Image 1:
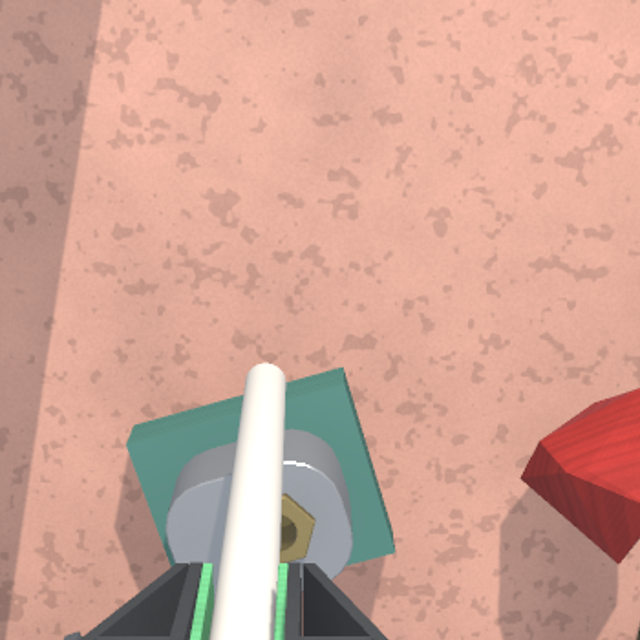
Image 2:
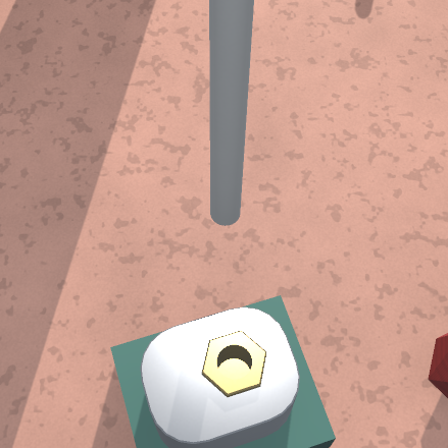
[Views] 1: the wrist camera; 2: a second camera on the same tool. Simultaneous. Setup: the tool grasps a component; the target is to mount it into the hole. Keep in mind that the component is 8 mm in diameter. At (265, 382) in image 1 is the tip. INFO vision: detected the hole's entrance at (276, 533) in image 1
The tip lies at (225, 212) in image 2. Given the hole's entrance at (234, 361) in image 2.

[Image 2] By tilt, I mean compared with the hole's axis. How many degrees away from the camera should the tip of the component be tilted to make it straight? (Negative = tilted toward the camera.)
2°
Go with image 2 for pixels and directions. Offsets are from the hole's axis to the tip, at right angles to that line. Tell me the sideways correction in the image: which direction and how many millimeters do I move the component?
Right, 3.4 mm
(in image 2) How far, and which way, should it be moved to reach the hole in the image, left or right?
3.4 mm right
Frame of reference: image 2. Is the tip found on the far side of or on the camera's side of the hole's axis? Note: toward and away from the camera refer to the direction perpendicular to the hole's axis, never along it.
Far side
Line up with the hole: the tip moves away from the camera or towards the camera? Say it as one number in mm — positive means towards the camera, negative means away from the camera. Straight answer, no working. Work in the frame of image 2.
37.6
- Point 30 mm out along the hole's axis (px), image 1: (271, 602)
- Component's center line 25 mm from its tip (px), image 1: (262, 424)
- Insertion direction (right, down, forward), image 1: [0.00, -0.32, 0.95]
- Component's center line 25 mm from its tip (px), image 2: (226, 159)
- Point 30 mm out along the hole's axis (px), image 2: (236, 321)
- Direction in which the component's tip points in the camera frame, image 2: [-0.03, 0.51, 0.86]
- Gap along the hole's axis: 10.2 mm
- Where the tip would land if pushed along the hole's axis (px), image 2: (225, 230)
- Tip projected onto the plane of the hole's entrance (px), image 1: (267, 366)
